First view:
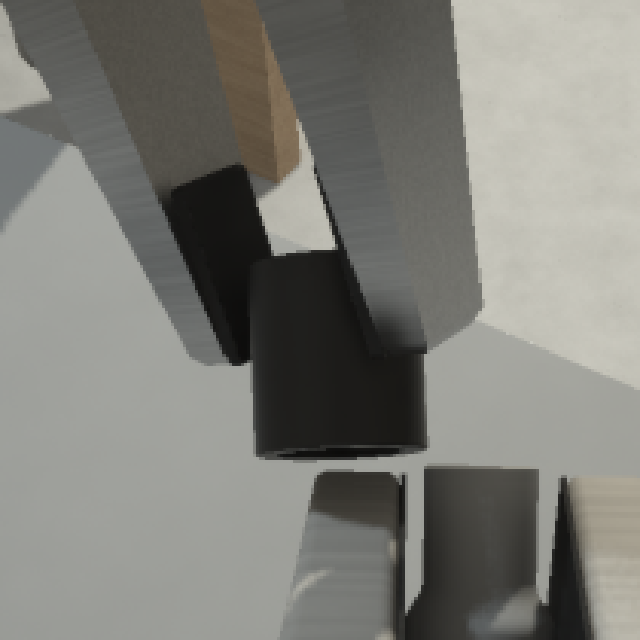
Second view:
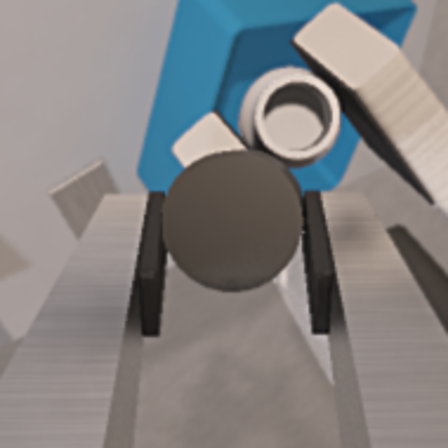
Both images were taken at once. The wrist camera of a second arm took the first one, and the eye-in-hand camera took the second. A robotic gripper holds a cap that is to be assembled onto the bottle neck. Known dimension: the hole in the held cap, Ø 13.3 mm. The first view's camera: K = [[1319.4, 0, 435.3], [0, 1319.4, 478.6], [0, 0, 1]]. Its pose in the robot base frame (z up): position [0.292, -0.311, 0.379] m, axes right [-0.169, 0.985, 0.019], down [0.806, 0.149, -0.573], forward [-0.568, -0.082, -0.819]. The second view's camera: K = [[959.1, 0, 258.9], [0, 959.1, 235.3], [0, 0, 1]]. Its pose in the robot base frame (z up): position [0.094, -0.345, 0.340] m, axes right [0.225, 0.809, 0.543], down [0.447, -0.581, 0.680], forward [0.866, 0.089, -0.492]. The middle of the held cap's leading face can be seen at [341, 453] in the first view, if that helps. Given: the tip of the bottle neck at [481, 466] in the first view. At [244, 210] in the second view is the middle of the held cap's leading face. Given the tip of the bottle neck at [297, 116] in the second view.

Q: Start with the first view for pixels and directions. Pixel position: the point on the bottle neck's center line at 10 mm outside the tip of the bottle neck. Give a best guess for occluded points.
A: [483, 374]
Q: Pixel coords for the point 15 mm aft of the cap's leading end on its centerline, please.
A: [335, 311]
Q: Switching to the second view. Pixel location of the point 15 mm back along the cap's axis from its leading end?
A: [234, 219]
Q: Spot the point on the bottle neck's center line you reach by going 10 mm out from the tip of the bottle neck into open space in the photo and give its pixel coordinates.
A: [302, 115]
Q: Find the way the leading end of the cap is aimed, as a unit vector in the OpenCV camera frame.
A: [0.07, -0.10, 0.99]
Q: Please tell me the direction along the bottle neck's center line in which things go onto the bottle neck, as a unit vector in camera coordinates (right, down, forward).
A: [-0.03, -0.10, 0.99]
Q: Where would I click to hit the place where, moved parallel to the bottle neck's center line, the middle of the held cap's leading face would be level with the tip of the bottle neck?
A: [244, 210]
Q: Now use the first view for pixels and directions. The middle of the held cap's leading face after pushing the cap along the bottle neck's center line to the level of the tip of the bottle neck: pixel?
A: [341, 462]
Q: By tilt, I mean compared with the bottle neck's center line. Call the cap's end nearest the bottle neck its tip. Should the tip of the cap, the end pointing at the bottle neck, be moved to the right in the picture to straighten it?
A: No
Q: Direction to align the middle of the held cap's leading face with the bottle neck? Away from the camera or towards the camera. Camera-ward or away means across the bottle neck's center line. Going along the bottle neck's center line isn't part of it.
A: Away
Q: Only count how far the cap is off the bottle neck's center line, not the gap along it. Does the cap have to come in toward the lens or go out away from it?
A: out
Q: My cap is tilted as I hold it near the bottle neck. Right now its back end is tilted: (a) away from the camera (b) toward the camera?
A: a
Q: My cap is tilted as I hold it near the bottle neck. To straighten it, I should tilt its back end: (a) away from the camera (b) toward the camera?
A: b
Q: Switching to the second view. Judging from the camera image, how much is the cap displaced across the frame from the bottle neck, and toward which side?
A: 8 mm toward the left
